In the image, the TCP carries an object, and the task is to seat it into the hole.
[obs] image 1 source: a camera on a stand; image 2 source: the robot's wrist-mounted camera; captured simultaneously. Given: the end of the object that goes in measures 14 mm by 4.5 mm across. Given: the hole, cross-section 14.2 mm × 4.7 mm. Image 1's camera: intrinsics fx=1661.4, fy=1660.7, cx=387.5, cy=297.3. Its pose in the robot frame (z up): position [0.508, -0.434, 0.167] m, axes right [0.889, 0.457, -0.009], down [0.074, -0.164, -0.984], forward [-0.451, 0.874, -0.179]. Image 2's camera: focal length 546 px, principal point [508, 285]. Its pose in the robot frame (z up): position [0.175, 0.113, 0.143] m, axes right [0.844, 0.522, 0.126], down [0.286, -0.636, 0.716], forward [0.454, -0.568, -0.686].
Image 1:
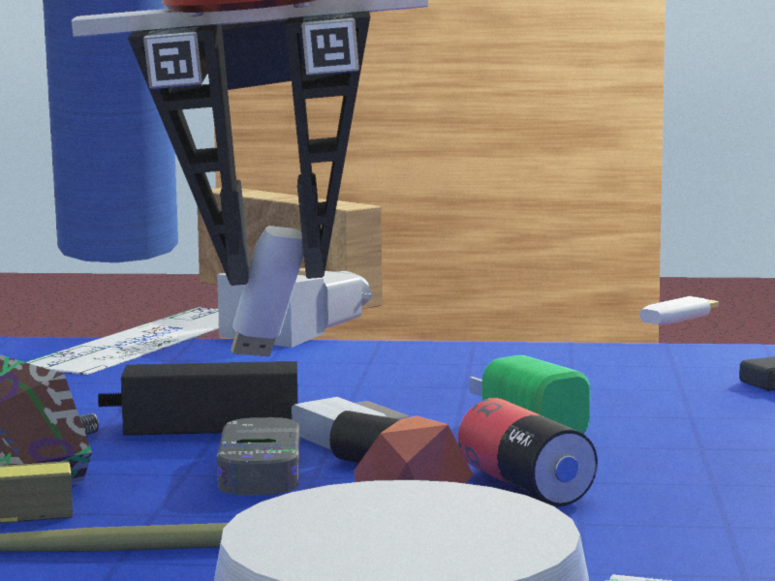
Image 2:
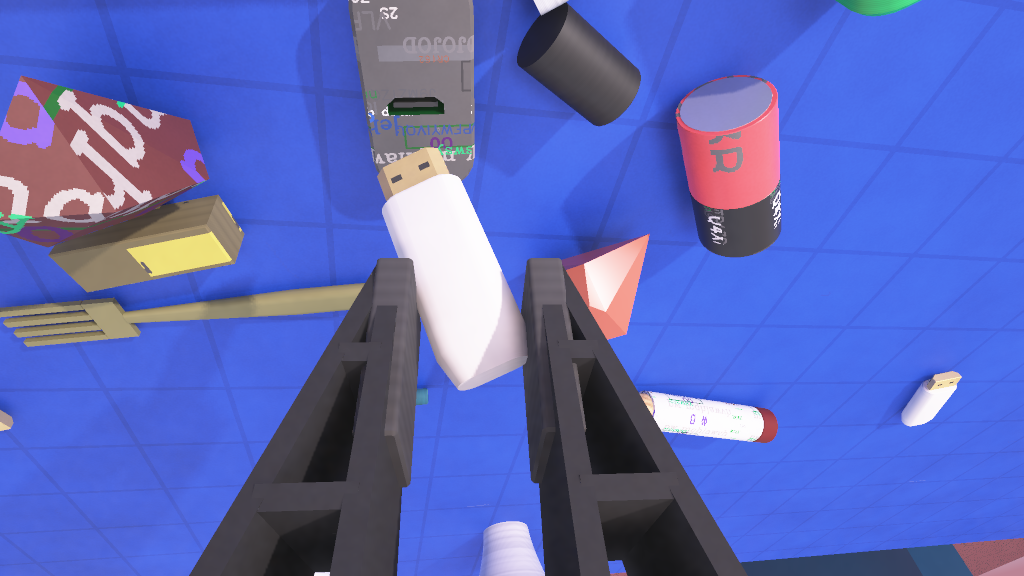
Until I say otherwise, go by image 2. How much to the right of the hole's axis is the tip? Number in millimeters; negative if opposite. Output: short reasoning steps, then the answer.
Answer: Tip at [407, 162], hole at [415, 106]
Gap along the axis ≈ 31.3 mm
Pushed straight in, it lands at [407, 91]
Its miss has a component of 7.9 px left
Scale that way ≈ 4.04 px/mm
Offset = 7.9 / 4.04 = 2.0 mm
Answer: -2.0
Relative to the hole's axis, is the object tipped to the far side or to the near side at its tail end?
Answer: far side
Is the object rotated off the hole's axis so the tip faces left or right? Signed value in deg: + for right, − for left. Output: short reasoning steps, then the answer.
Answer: Tip at [407, 162]
30 mm back along its center line: [456, 282]
If it were straight, that would be at [407, 260]
The difference has a component of 50.7 px right
At about 5.6 px/mm, that's 50.7 / 5.6 = 9.1 mm
Its tail end leans asin(9.1 / 30) = 18° that way, so its tip points left
Answer: -18
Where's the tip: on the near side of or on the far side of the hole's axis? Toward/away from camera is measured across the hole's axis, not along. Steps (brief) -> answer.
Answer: Image 2: tip at [407, 162], hole at [415, 106]
Image 1: tip at [249, 352], hole at [256, 440]
Let g be the gap along the axis, d the offset away from image 2's camera, and s the offset to the right in image 2
s ≈ -2.0 mm
In image 2 it looks 11.3 mm out along the axis: 0.47 g + 0.88 d + 0.01 s = 11.3
In image 1 it looks 31.3 mm out along the axis: 0.97 g - 0.26 d - 0.03 s = 31.3
Solving: g = 31.2 mm, d = -3.8 mm
Answer: near side
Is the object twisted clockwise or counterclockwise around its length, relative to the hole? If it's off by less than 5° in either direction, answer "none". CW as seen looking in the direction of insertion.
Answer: counterclockwise
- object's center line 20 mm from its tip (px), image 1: [263, 304]
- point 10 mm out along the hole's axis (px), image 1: [255, 413]
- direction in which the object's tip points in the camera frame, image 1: [-0.28, 0.85, 0.45]
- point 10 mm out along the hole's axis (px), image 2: [416, 126]
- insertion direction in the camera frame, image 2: [-0.13, -0.72, 0.69]
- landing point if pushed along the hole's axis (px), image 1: [251, 438]
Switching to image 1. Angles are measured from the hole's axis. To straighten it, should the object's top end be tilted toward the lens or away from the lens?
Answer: Away from the lens, 19 degrees.
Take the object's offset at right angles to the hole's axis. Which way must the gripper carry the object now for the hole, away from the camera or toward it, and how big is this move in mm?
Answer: Toward the camera, 4.0 mm.
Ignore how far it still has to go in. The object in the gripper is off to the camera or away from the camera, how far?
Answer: Away from the camera, 4.0 mm.
